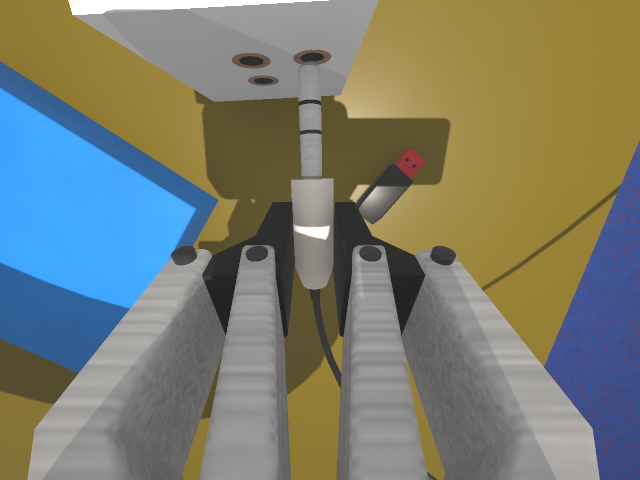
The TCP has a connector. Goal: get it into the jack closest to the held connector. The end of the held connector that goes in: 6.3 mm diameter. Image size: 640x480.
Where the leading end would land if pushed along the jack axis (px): [308, 48]
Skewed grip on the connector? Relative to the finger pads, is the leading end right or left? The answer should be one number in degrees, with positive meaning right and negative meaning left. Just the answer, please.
-2
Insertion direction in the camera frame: [-0.05, -0.95, -0.32]
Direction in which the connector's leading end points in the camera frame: [-0.03, -0.96, -0.28]
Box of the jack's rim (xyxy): [300, 52, 324, 62]
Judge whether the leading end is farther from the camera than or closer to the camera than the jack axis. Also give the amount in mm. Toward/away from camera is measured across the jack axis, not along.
6.1 mm closer
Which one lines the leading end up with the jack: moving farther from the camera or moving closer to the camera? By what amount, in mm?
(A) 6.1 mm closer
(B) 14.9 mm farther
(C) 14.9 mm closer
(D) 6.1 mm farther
D
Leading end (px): [308, 65]
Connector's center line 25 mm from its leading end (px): [311, 161]
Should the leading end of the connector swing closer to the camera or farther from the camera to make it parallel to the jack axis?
Closer
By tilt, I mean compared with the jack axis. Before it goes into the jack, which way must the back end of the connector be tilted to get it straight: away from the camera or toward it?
The back end must be tilted 2° away from the camera.
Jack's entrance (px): [312, 57]
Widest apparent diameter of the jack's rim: 24 px
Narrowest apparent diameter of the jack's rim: 10 px
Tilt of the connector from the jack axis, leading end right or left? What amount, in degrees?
1° right
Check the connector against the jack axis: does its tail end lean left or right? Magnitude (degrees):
1° left
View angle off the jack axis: 71°
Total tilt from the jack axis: 2°
